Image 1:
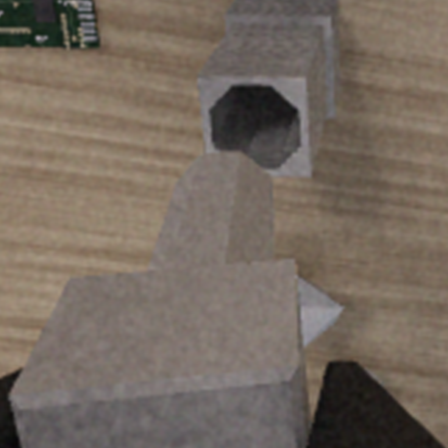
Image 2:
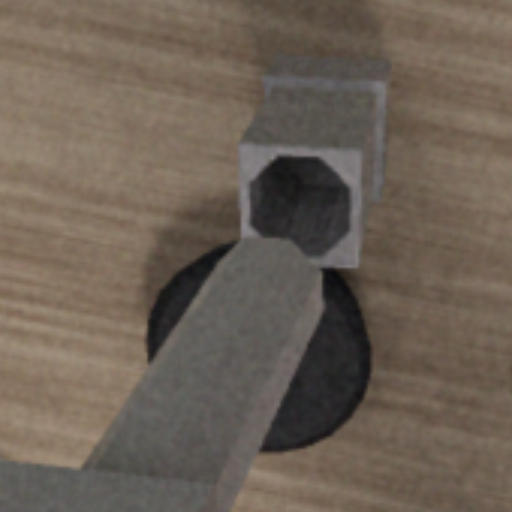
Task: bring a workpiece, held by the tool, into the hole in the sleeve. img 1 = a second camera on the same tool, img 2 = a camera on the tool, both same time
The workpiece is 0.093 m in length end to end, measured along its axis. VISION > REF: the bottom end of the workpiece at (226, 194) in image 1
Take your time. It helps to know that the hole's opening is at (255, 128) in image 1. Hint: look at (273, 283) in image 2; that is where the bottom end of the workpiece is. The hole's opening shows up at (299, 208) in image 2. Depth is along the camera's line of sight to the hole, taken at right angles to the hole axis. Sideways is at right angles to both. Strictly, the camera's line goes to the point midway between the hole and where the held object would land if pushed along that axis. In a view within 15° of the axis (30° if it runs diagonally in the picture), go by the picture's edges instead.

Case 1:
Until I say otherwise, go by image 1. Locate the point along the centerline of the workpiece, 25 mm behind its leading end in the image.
(218, 243)
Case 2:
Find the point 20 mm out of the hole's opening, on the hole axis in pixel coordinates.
(240, 163)
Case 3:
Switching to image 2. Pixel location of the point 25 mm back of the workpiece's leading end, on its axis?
(226, 366)
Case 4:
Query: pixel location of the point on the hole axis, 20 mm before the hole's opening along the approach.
(285, 246)
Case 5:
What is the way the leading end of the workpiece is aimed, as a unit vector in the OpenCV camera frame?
[0.19, -0.62, 0.76]
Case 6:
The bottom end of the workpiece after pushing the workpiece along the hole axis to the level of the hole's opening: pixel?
(299, 209)
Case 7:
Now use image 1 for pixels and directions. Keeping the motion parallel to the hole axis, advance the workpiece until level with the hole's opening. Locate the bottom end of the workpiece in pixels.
(255, 127)
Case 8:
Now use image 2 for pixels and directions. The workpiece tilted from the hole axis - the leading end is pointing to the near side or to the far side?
near side
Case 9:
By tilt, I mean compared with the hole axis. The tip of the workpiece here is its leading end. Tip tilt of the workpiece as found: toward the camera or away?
As found, the tip is tilted 8° toward the camera.
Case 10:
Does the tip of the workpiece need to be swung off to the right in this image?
No.
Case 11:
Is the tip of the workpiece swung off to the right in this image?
Yes.
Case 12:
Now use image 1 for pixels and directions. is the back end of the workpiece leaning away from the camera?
no
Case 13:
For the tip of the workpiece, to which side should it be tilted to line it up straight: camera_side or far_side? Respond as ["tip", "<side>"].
["tip", "camera_side"]
